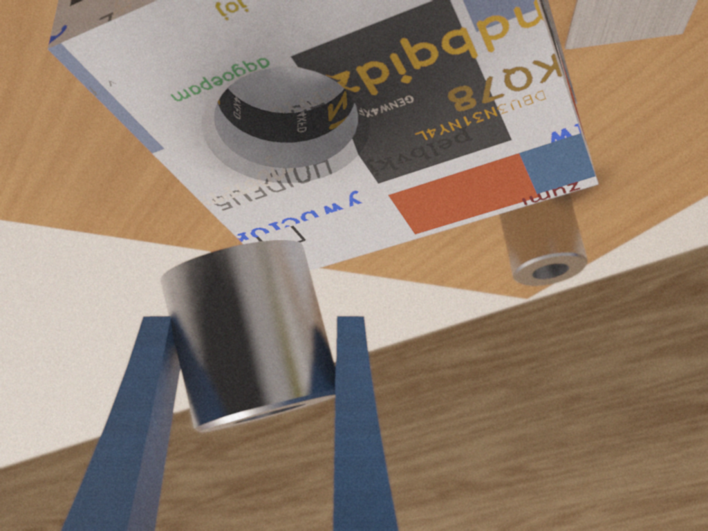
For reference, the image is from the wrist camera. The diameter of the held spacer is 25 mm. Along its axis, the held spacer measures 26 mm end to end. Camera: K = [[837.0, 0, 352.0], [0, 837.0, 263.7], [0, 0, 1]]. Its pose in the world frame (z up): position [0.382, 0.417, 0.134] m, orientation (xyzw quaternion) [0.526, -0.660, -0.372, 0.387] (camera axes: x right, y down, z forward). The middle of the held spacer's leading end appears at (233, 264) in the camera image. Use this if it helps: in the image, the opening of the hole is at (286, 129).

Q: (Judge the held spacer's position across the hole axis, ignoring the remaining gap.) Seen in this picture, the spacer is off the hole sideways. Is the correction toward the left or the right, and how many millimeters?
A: Toward the right, 8.9 mm

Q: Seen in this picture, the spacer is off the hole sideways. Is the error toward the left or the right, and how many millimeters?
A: Toward the left, 8.9 mm

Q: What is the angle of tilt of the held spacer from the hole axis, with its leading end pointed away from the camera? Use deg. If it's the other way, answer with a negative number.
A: -21

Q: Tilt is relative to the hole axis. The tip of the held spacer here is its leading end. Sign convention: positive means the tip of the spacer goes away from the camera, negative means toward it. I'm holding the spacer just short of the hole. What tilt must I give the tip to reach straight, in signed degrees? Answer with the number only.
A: 21

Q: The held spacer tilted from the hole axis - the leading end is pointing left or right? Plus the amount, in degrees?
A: Left, 15°

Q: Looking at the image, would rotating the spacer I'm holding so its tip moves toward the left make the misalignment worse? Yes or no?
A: Yes

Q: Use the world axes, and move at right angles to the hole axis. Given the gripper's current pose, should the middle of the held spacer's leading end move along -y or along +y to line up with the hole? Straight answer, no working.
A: -y

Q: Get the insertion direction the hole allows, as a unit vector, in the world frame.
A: [-0.16, -0.04, -0.99]

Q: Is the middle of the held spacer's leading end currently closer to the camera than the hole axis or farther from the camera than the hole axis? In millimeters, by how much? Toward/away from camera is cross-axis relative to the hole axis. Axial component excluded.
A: Farther, 11.9 mm

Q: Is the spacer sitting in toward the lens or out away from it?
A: out

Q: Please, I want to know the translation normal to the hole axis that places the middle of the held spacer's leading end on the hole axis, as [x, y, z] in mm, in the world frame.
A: [9.1, -11.7, -1.0]
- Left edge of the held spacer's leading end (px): (160, 281)
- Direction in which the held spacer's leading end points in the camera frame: [-0.26, -0.95, 0.19]
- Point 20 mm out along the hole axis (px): (287, 220)
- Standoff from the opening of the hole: 20.6 mm
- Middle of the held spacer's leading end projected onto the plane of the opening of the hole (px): (236, 172)
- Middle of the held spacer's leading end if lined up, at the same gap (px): (287, 223)
